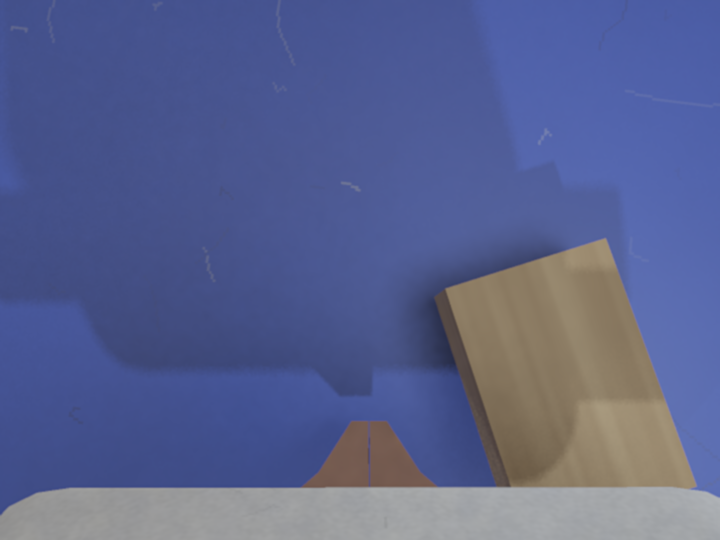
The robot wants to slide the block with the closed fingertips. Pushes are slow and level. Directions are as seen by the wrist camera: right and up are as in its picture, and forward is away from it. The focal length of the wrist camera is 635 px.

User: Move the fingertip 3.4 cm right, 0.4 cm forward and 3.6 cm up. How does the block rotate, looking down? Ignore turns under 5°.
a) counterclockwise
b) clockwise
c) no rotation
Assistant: b

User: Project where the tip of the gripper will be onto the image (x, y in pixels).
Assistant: [536, 255]

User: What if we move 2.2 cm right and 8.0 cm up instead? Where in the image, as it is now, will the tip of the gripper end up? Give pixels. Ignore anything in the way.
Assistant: [481, 30]

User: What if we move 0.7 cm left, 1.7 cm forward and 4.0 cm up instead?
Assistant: [337, 242]

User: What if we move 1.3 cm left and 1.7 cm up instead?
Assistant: [301, 354]
